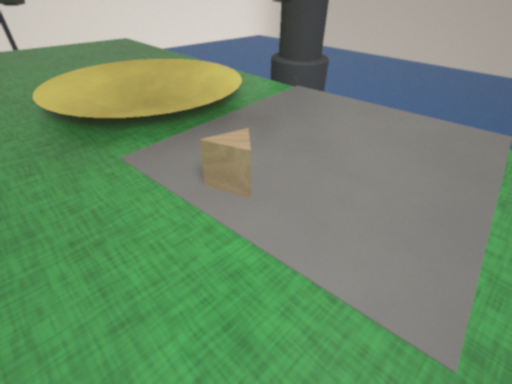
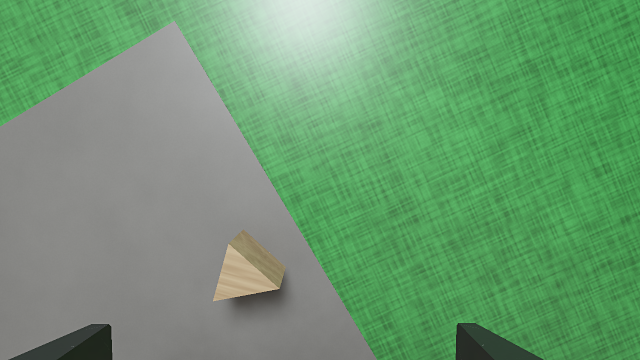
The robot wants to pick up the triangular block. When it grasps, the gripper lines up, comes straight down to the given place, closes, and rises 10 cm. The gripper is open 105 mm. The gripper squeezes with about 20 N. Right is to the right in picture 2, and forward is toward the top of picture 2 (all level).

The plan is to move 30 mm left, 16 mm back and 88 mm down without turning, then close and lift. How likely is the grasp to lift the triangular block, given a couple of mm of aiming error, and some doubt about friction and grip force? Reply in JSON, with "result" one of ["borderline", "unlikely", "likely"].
{"result": "likely"}

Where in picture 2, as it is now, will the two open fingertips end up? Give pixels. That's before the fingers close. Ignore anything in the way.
(151, 287) and (339, 287)

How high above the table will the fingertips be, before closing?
18 mm

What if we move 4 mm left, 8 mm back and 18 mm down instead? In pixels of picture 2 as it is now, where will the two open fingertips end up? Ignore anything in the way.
(132, 339) and (425, 338)

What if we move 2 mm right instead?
(118, 343) and (462, 342)

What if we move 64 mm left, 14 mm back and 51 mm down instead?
(36, 313) and (269, 313)
